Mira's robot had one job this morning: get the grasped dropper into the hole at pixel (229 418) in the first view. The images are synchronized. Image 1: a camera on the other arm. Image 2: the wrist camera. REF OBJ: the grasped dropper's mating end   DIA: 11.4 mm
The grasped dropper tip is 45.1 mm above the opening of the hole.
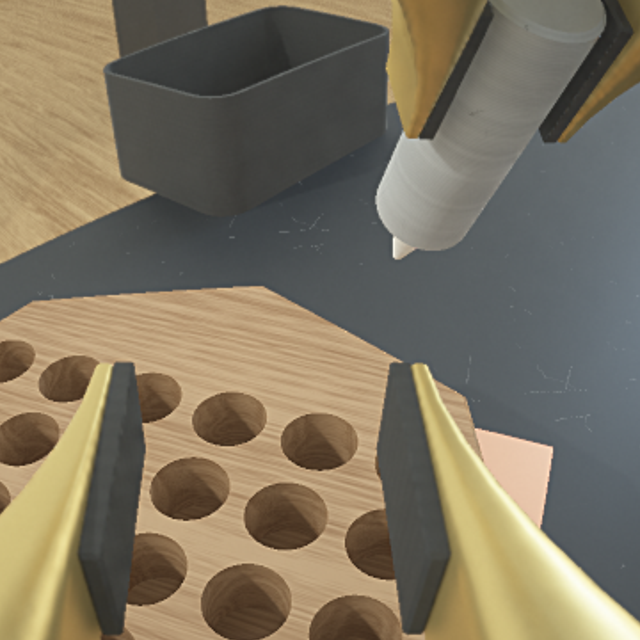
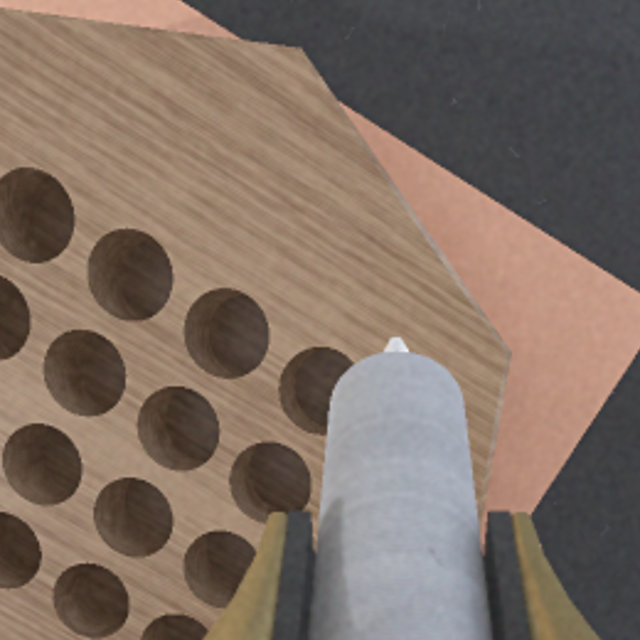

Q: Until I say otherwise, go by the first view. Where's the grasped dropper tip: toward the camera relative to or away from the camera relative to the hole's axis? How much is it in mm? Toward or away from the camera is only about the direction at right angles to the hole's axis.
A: Away, 6 mm
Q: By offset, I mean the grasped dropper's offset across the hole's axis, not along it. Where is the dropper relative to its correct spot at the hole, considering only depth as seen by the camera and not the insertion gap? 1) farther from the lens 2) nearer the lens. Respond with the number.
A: 1
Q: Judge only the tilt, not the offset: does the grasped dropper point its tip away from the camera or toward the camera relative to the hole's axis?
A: Away
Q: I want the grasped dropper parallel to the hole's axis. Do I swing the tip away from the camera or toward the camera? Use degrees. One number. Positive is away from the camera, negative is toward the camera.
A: -28.0
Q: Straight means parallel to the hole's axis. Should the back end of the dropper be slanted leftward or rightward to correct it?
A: It should be slanted leftward.
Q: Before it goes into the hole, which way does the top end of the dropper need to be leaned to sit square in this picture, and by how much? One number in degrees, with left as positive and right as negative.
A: 9.2°
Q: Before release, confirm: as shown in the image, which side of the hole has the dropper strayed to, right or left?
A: Right
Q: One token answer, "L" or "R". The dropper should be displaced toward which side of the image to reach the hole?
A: L
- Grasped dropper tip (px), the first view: (397, 255)
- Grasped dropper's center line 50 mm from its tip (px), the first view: (475, 114)
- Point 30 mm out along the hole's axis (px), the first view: (219, 325)
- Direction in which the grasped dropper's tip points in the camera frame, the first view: [-0.09, 0.27, 0.96]
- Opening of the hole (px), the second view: (226, 334)
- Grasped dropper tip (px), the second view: (396, 343)
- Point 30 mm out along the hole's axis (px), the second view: (182, 330)
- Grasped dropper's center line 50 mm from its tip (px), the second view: (398, 553)
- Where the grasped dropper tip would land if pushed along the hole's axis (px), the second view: (409, 346)
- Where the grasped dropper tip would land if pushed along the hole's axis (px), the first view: (384, 402)
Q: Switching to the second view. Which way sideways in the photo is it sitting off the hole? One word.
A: right
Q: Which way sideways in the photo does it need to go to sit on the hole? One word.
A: left
